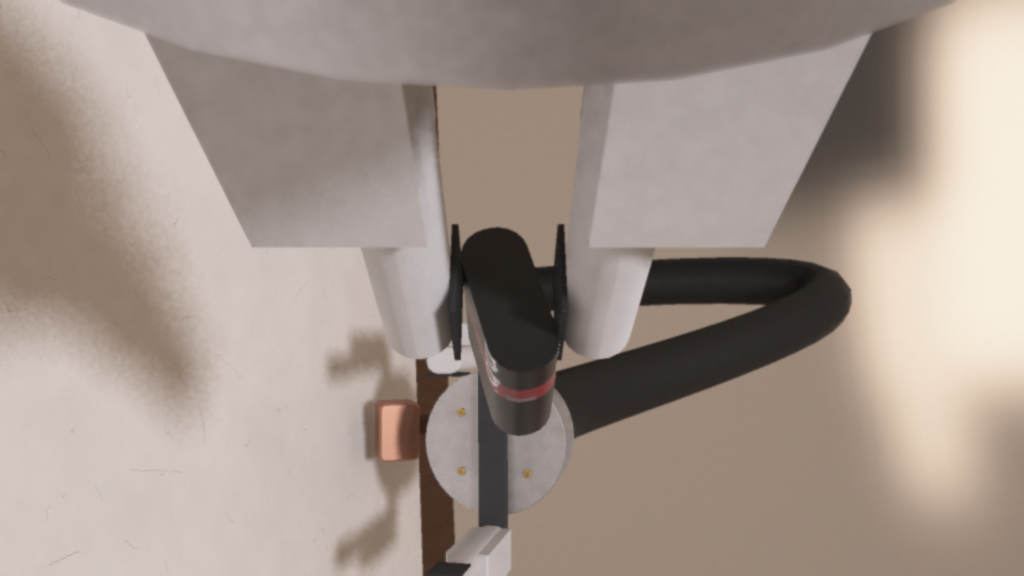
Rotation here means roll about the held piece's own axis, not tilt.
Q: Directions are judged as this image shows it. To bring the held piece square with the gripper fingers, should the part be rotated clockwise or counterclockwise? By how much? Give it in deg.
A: Clockwise, 15.8°
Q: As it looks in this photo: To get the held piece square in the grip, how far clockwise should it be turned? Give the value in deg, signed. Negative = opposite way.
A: 15.8
